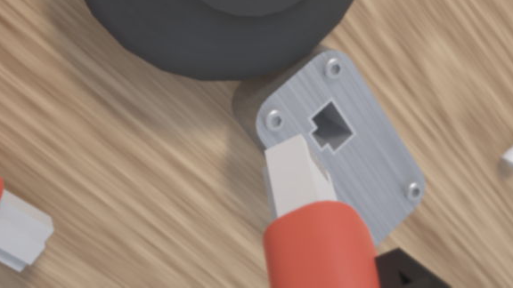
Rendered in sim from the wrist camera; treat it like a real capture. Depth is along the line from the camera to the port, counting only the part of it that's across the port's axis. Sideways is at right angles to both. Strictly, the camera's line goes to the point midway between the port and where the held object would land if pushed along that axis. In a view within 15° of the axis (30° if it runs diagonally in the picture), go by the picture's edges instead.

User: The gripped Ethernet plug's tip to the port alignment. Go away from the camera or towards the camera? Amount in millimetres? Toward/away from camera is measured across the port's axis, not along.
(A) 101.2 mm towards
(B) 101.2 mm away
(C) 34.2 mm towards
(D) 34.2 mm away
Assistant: D
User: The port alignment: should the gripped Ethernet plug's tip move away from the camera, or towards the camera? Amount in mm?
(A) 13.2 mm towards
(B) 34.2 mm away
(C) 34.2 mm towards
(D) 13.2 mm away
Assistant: B
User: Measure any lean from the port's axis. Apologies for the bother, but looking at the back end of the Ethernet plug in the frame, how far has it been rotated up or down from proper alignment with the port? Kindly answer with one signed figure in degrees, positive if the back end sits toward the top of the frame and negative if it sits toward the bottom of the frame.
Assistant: -27°
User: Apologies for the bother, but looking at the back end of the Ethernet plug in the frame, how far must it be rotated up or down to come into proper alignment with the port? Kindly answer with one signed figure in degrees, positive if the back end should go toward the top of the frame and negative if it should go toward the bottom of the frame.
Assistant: +27°
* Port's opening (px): (332, 126)
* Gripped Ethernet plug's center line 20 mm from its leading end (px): (323, 265)
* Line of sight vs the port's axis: 36°
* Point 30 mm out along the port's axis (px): (404, 170)
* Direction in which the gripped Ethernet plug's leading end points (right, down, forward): [-0.13, -0.56, 0.82]
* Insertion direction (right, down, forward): [-0.39, -0.17, 0.90]
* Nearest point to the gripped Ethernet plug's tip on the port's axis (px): (450, 198)
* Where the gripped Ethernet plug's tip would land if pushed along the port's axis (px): (209, 92)
